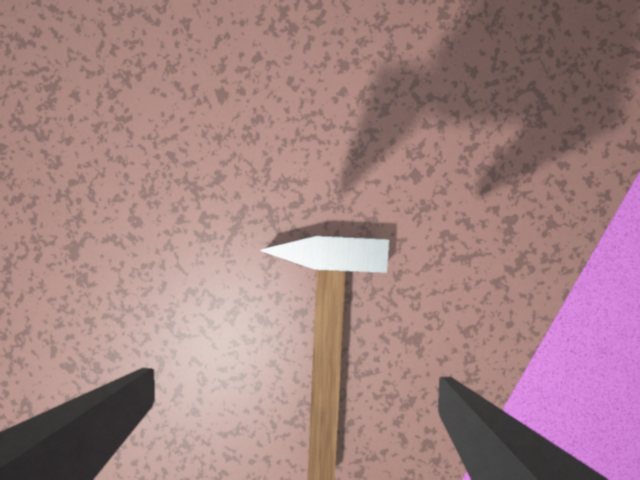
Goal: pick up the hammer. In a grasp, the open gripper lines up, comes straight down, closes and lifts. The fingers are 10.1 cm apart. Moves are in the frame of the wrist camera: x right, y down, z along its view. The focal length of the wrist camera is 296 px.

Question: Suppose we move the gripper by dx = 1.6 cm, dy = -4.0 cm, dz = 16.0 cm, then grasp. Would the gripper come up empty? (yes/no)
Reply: yes
